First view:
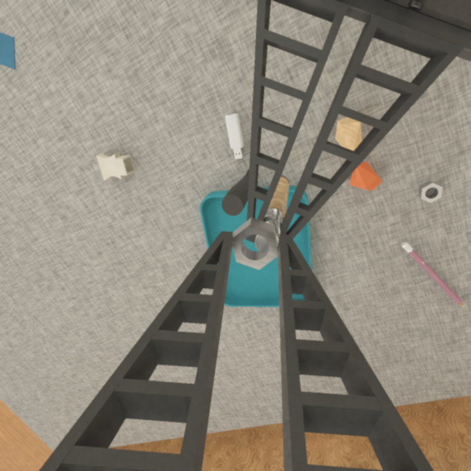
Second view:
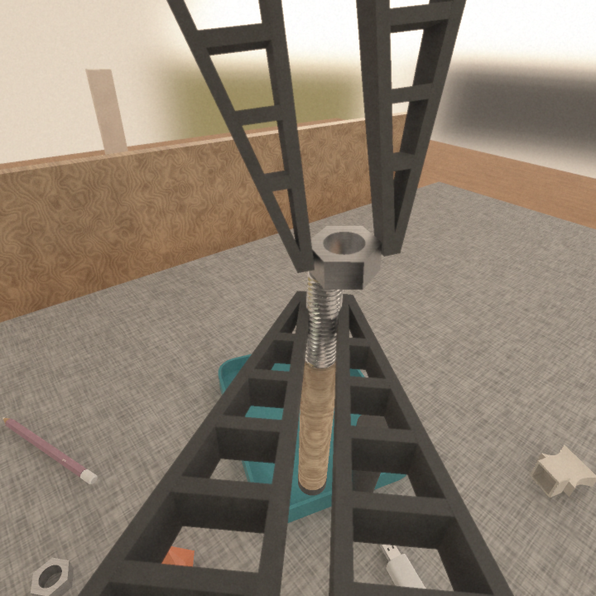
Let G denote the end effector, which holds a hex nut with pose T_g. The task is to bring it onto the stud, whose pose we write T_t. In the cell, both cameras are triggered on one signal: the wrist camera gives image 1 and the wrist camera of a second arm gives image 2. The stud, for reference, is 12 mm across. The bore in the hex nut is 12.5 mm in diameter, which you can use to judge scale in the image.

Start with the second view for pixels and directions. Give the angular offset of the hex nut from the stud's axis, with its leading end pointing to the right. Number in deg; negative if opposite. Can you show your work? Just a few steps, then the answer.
Leading end at [343, 270]
10 mm back along its center line: [344, 243]
If it were straight, that would be at [346, 242]
The difference has a component of 2.4 px to the left
At about 3.41 px/mm, that's 2.4 / 3.41 = 0.7 mm
Its back end leans asin(0.7 / 10) = 4° that way, so its leading end points to the right
Final answer: 4
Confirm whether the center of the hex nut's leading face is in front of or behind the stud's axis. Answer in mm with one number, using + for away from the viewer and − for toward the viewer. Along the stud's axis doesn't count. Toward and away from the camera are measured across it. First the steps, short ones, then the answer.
The second view: leading end at [343, 270], stud at [326, 272]
The first view: leading end at [255, 239], stud at [266, 242]
Let g be the gap along the axis, d the offset away from the second view's camera, and s the offset to the right in the second view
s ≈ 5.4 mm
In the second view it looks 0.9 mm out along the axis: 0.82 g + 0.58 d - 0.01 s = 0.9
In the first view it looks -0.4 mm out along the axis: 0.39 g + 0.91 d - 0.15 s = -0.4
Solving: g = 1.2 mm, d = -0.1 mm
Final answer: -0.1
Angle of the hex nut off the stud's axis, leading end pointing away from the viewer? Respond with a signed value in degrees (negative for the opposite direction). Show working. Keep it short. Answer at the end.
If it were straight, the hex nut would be seen about 55° from end-on
It's seen about 53° from end-on
Its back end leans 55 - 53 = 2° toward the viewer, so its leading end points away from the viewer
Final answer: 2
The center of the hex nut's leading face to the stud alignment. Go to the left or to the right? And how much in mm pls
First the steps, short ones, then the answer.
Leading end at [343, 270], stud at [326, 272]
Gap along the axis ≈ 1.3 mm
Pushed straight on, it lands at [343, 274]
Its miss has a component of 17.4 px to the right
Scale that way ≈ 3.21 px/mm
Offset = 17.4 / 3.21 = 5.4 mm
Final answer: left, 5.4 mm
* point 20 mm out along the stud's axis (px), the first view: [262, 260]
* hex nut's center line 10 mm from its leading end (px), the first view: [254, 247]
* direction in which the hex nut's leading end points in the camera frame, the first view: [0.08, -0.35, 0.93]
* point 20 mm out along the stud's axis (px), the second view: [330, 214]
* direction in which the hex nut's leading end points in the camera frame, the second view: [0.05, 0.76, 0.64]
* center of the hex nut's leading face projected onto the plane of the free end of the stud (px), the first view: [256, 238]
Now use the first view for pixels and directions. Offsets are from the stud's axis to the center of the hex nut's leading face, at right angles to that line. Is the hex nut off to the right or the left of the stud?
It's off to the left.
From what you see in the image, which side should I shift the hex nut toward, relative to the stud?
The right
